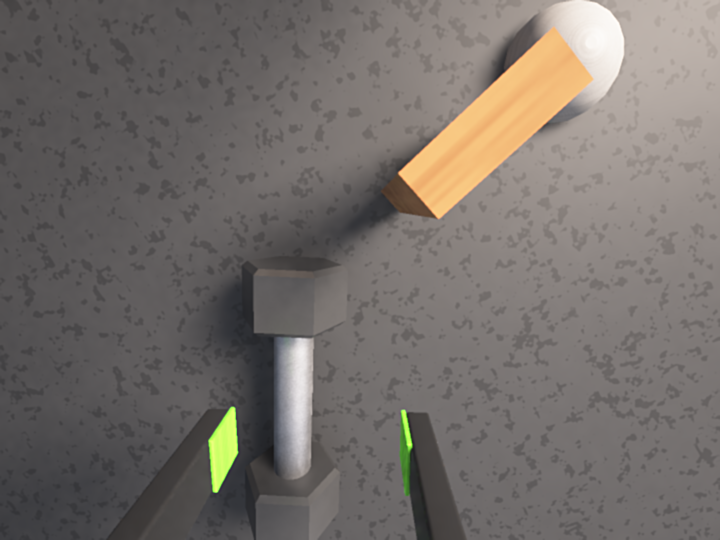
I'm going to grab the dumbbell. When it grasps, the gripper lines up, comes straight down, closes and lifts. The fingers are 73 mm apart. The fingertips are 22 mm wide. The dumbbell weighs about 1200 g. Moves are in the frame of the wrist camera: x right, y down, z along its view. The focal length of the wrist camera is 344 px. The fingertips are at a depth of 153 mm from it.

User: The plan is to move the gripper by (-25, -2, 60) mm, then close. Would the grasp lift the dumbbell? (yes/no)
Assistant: no
